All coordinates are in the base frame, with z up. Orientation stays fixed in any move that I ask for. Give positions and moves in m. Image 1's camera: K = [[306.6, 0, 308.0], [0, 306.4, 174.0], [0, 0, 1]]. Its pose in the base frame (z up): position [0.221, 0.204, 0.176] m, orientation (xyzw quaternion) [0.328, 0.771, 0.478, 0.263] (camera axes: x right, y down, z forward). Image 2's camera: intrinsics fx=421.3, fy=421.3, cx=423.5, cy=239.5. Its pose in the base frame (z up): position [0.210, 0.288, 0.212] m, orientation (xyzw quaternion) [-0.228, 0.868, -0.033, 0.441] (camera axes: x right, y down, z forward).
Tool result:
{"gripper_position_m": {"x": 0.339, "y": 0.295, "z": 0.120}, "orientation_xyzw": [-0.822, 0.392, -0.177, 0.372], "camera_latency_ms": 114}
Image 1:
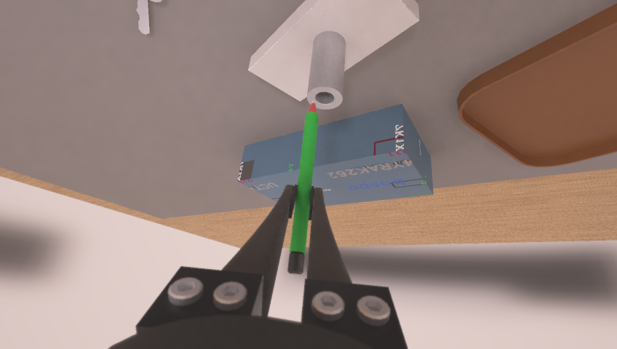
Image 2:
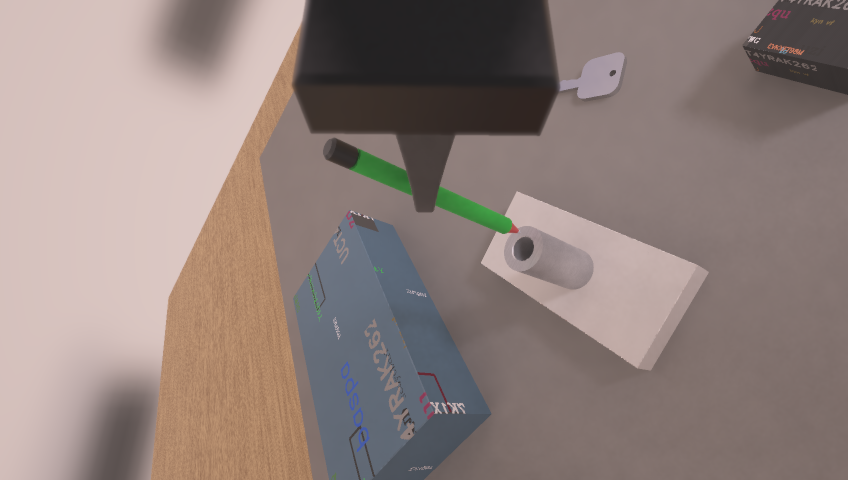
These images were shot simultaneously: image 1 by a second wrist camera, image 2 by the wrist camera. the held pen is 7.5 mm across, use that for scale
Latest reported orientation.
[-0.822, 0.392, -0.177, 0.372]
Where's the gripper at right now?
{"x": 0.339, "y": 0.295, "z": 0.120}
